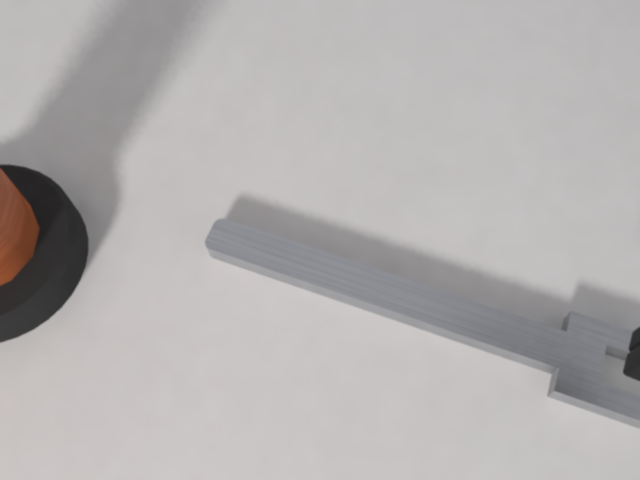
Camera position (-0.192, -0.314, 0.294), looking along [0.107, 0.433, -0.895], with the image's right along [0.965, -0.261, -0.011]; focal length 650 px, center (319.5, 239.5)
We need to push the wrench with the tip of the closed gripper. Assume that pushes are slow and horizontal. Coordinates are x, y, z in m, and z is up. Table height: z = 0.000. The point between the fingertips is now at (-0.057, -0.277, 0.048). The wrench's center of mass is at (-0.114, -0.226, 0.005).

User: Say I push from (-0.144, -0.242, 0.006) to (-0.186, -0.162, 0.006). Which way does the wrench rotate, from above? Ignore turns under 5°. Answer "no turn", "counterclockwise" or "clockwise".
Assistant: clockwise
